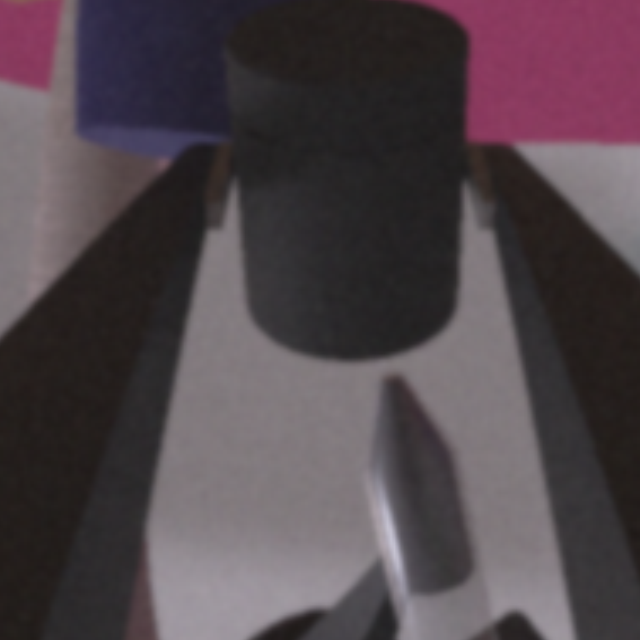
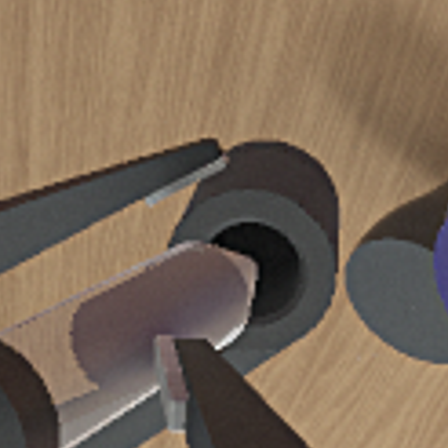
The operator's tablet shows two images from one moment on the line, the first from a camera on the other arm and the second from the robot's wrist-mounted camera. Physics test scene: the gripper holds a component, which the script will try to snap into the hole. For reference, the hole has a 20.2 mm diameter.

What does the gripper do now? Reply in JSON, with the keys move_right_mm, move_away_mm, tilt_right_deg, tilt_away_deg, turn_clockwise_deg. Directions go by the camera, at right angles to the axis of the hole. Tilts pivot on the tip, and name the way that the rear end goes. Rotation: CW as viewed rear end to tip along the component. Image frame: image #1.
{"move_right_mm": -6.5, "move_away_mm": -5.0, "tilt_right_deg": -12, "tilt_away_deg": 19, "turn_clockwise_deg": 0}
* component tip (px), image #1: (391, 376)
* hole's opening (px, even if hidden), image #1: (352, 295)
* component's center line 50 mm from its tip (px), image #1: (442, 601)
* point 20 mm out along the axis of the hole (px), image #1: (354, 388)
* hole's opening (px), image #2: (250, 272)
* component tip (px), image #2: (246, 269)
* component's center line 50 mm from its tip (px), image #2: (84, 361)
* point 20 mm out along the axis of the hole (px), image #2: (240, 308)
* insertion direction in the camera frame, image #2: [0.26, -0.42, 0.87]
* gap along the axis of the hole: 21.8 mm
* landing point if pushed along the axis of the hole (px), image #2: (256, 233)
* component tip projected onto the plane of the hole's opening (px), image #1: (392, 277)
